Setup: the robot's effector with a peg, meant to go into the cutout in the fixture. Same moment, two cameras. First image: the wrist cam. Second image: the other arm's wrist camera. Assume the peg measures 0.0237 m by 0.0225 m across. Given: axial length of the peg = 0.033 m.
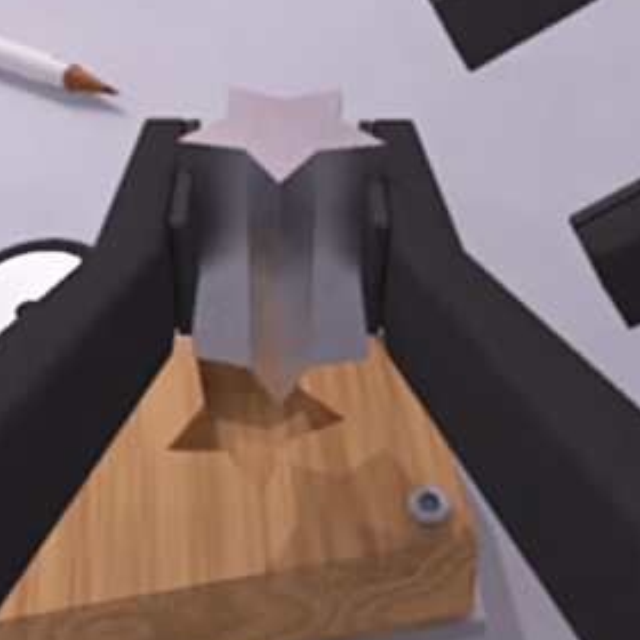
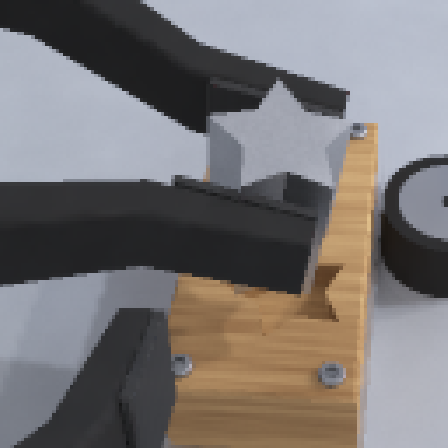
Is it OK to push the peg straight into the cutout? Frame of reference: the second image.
Not yet. Tilt the peg's top 8° left and 10° away from the camera, pivoting on its bottom. Roll it 7° counterclockwise, as seen from its top. Shift the peg 3 mm right and 6 mm away from the camera. Then push it straight in.
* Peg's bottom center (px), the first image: (281, 338)
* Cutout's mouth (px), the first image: (253, 409)
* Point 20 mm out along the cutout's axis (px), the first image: (233, 330)
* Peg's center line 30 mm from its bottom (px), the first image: (282, 150)
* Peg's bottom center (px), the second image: (269, 251)
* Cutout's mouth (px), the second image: (290, 288)
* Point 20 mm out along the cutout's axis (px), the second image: (283, 225)
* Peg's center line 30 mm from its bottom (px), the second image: (282, 150)
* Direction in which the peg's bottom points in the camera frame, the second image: [-0.18, 0.42, 0.89]
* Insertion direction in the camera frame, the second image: [-0.01, 0.56, 0.83]
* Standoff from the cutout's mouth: 19 mm
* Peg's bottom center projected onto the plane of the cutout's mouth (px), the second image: (277, 310)
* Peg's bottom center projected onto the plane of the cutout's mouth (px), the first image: (296, 414)
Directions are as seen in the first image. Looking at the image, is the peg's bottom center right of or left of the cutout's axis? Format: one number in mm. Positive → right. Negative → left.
6
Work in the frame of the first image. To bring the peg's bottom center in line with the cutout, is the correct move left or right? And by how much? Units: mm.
Left, 6 mm
